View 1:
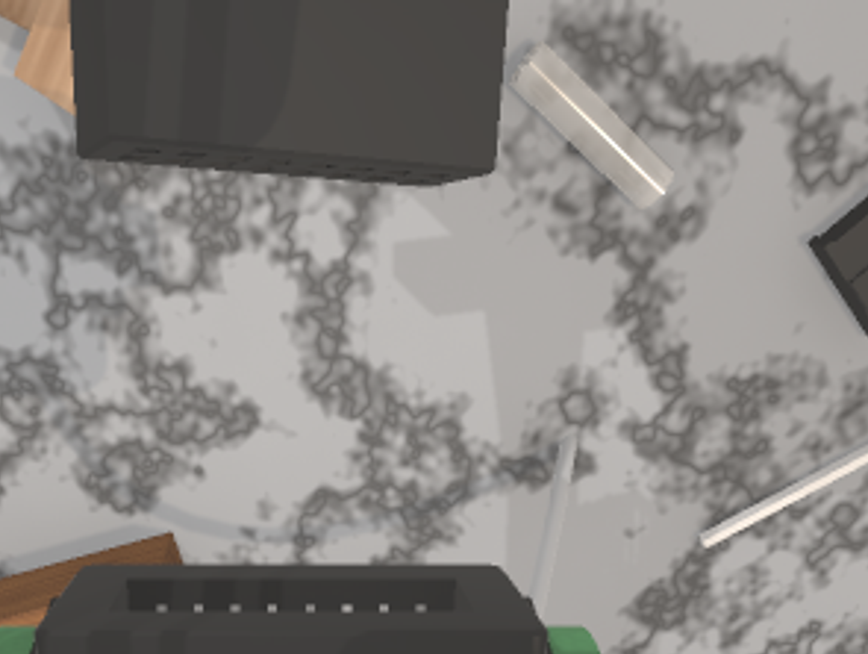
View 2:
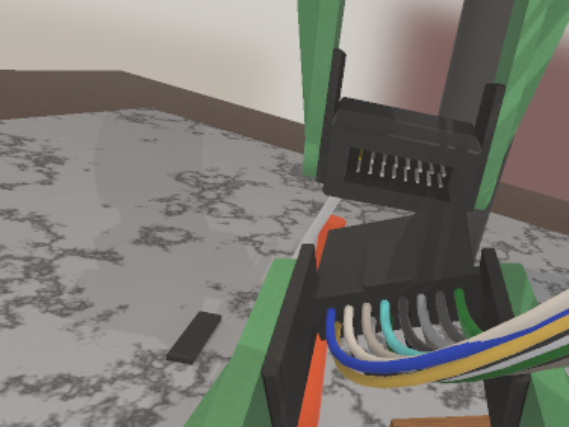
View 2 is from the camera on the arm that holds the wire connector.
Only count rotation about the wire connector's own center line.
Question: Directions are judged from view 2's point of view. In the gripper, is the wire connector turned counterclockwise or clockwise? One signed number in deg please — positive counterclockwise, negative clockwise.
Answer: 13

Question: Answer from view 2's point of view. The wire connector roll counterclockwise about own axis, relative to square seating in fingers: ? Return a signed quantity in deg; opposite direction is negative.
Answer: 13
